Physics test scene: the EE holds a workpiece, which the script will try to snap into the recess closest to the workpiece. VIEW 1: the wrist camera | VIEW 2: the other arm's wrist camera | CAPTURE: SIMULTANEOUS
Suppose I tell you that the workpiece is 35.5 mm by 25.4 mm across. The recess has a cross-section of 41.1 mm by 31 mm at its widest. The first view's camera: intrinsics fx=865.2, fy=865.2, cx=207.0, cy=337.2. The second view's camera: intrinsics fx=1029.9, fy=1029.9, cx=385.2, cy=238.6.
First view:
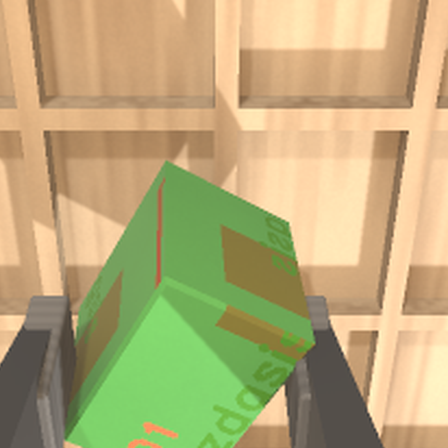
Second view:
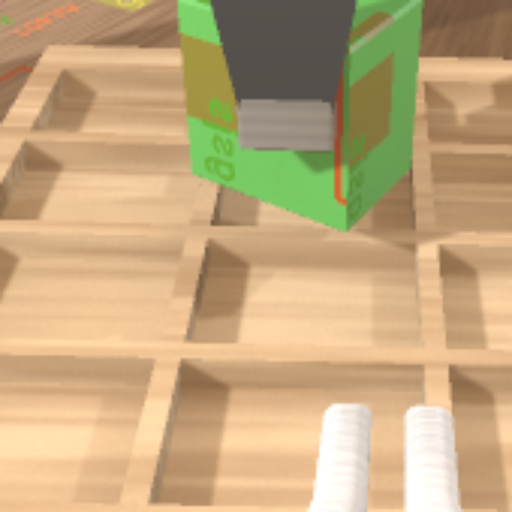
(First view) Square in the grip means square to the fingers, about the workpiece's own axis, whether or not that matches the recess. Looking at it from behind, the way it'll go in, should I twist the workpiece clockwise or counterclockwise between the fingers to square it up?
counterclockwise
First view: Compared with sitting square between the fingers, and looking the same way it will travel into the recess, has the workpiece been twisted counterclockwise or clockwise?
clockwise
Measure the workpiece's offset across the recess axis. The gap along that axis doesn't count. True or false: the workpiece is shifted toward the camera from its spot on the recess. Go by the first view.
False
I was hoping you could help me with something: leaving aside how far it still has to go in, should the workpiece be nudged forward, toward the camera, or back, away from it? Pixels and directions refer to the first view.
forward
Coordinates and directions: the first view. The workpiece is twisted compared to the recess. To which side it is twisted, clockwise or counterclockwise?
Clockwise
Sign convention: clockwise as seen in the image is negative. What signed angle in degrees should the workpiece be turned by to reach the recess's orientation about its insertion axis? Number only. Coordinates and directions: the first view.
29.8
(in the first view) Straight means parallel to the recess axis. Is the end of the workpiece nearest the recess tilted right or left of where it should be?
left
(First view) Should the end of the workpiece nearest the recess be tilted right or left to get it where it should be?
right
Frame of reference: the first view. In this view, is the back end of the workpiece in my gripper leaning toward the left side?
No
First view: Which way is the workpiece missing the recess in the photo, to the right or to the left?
It's missing it to the right.
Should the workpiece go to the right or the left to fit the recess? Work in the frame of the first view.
It should go to the left.
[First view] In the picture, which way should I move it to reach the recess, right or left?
left
